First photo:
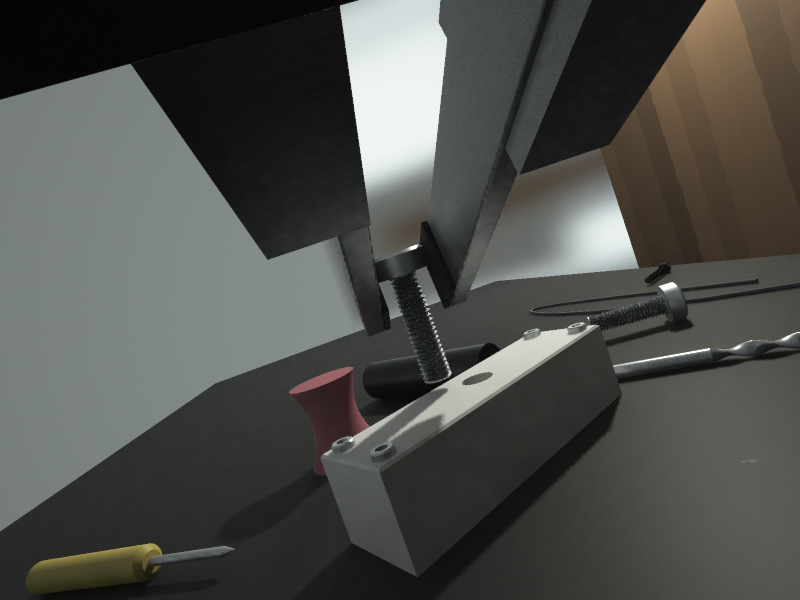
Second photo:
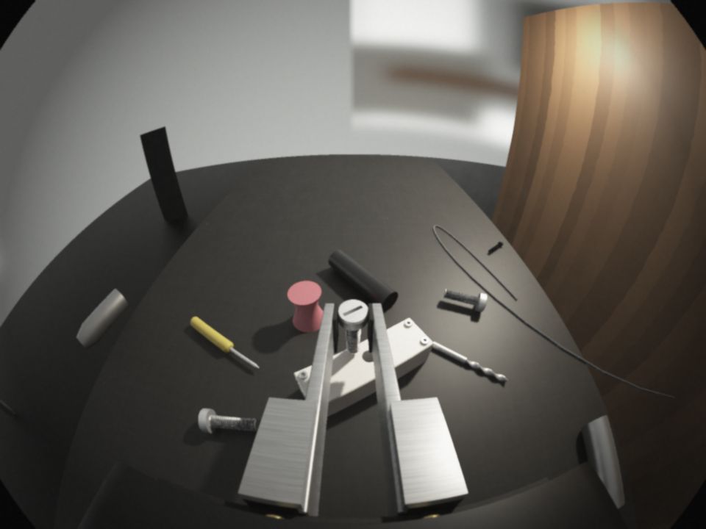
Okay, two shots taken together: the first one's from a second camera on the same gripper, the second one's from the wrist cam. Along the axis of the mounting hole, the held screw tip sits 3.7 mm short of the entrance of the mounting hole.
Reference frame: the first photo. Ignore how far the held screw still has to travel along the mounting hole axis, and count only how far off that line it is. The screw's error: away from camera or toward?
Away from the camera.

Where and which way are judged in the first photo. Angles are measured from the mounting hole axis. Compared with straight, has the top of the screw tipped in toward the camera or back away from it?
It has tipped 3 degrees in toward the camera.

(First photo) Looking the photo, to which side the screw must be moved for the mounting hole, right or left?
Right
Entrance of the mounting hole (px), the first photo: x=477, y=378
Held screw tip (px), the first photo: x=438, y=377
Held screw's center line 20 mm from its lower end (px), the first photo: x=418, y=322
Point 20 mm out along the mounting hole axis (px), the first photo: x=457, y=321
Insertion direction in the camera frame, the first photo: [0.33, 0.94, 0.05]
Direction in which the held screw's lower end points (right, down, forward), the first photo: [0.33, 0.94, 0.10]
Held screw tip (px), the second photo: x=353, y=348
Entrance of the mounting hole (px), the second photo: x=369, y=356
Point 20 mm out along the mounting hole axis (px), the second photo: x=370, y=341
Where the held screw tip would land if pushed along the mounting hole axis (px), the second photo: x=353, y=350
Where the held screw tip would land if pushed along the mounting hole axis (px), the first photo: x=441, y=388

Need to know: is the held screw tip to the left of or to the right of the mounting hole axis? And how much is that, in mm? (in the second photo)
Left, 11.8 mm

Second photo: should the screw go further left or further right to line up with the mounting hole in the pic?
further right
